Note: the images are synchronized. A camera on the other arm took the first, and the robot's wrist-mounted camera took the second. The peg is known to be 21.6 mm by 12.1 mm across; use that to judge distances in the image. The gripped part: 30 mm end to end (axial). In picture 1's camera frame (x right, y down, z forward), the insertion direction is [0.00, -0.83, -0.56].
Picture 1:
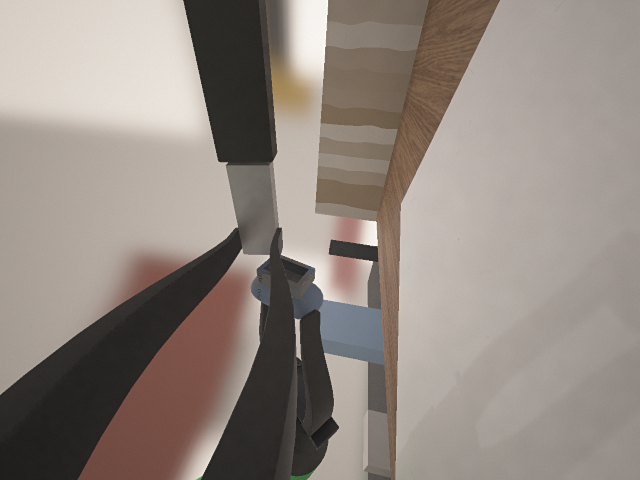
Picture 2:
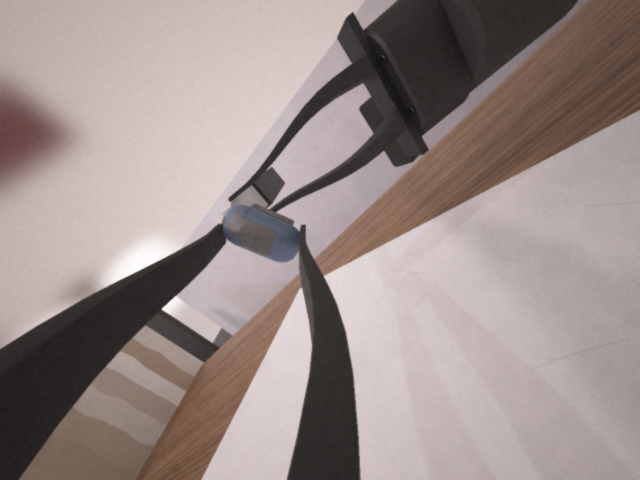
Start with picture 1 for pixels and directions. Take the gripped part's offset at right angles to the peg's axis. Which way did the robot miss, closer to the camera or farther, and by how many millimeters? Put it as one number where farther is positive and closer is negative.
-19 mm
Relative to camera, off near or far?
Near
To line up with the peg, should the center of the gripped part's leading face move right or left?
left
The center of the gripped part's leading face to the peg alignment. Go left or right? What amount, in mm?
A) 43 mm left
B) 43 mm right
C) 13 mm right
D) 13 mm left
D
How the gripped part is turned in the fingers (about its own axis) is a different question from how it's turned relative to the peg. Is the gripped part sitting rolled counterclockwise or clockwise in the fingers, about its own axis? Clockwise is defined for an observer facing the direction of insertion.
clockwise
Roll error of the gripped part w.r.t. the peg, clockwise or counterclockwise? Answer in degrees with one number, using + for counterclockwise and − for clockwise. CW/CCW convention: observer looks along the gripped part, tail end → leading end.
28.2
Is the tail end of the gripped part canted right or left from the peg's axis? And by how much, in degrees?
left, 2.9°
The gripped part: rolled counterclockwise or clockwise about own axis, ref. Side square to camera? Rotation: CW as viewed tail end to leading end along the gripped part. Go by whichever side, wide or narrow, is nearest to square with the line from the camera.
counterclockwise
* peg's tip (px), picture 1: [262, 250]
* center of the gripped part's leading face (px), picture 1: [286, 268]
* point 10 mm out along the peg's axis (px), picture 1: [264, 262]
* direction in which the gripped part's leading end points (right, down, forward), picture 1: [0.05, -0.83, -0.55]
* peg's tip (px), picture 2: [235, 219]
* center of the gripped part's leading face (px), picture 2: [269, 224]
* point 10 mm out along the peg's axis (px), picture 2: [230, 225]
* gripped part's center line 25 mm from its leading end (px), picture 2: [260, 237]
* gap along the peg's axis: 1 mm
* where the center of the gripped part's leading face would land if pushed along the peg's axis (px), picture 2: [269, 224]
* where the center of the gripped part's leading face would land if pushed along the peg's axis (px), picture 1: [286, 267]
